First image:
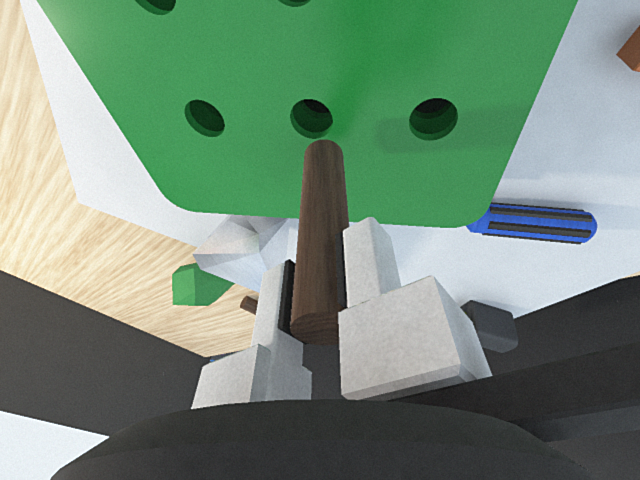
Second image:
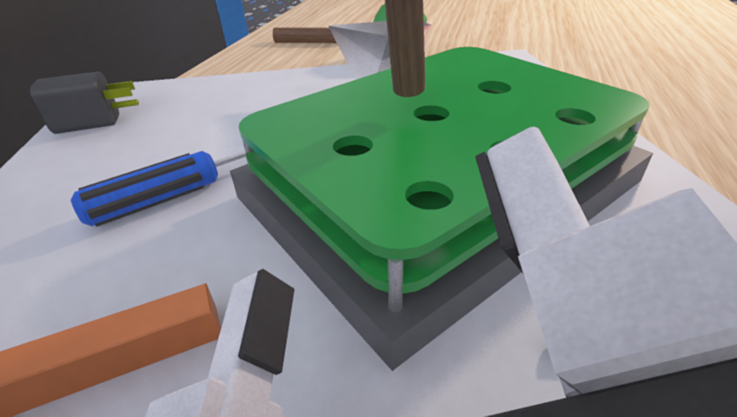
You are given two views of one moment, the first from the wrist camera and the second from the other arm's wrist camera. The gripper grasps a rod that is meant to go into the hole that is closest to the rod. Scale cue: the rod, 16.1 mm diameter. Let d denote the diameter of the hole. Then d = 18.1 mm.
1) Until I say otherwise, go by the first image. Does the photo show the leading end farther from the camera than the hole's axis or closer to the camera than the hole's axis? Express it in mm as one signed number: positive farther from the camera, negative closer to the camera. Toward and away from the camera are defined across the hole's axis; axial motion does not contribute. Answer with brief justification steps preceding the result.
The first image: leading end at (323, 157), hole at (311, 119)
The second image: leading end at (409, 87), hole at (431, 113)
Let g be the gap along the axis, d the offset away from the first image's camera, and s the offset to the right in the first image
s ≈ 9.5 mm
In the first image it looks 11.6 mm out along the axis: 0.54 g + 0.84 d - 0.05 s = 11.6
In the second image it looks 11.8 mm out along the axis: 0.9 g + 0.39 d - 0.18 s = 11.8
Solving: g = 12.2 mm, d = 6.5 mm
Answer: 6.5

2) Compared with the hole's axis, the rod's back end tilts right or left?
Right

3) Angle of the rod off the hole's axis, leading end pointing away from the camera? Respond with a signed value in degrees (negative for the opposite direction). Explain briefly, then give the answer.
Leading end at (323, 157)
50 mm back along its center line: (324, 246)
If it were straight, that would be at (296, 255)
The difference has a component of 13.9 px closer to the camera
At about 1.92 px/mm, that's 13.9 / 1.92 = 7.2 mm
Its back end leans asin(7.2 / 50) = 8° that way, so its leading end points farther from the camera
Answer: 8
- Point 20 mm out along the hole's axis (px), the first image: (301, 148)
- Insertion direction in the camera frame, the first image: [0.17, -0.76, 0.63]
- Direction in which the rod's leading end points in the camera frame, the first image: [0.00, -0.70, 0.71]
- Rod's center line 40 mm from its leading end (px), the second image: (404, 4)
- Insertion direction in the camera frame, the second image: [0.04, 0.79, 0.61]
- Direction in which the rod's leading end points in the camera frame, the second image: [0.12, 0.66, 0.74]
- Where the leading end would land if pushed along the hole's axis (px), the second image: (408, 110)
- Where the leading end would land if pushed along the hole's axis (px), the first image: (328, 140)
